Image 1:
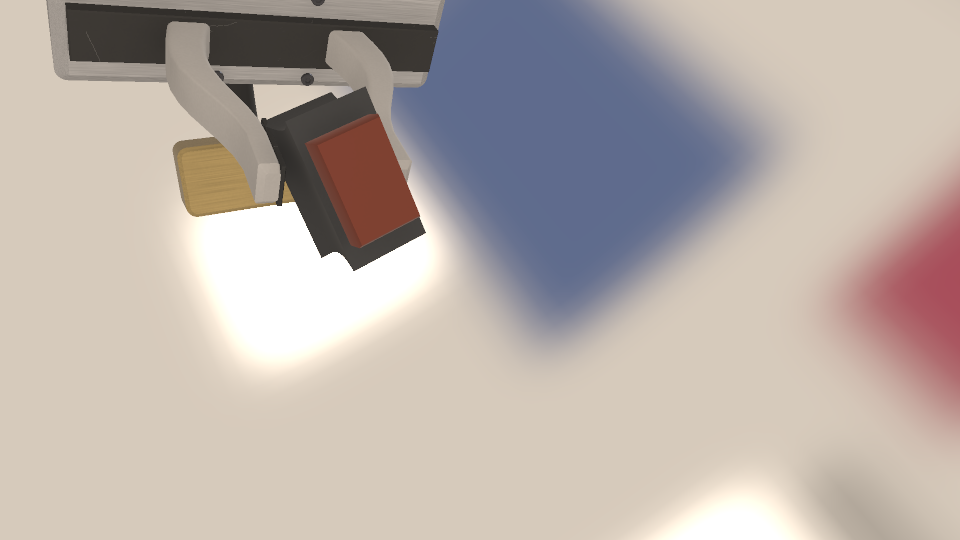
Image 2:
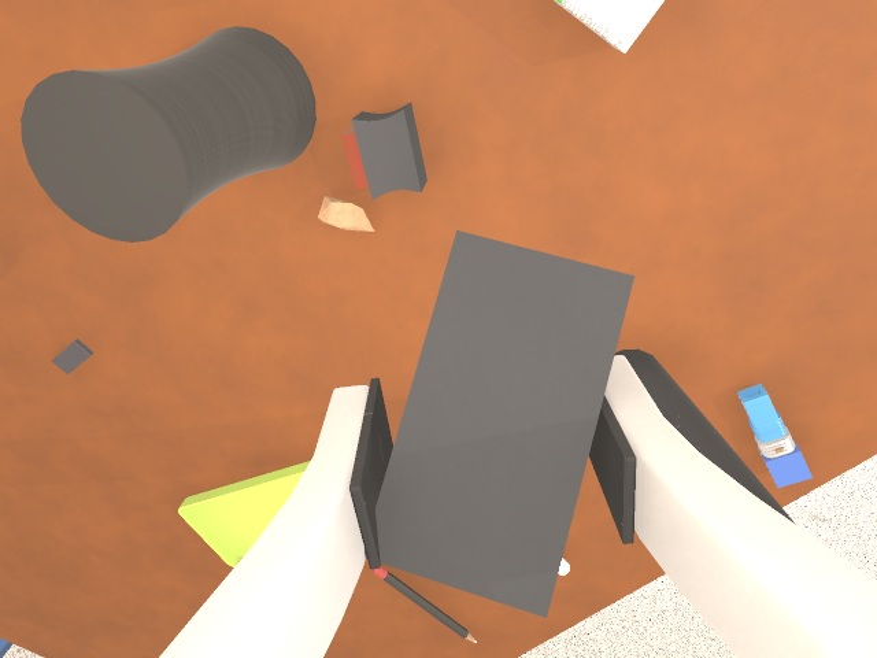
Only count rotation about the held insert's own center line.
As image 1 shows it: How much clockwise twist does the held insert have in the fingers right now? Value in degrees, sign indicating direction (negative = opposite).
-23
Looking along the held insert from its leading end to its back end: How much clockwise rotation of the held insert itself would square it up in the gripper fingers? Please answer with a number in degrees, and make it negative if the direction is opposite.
23
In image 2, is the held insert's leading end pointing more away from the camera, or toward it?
Away
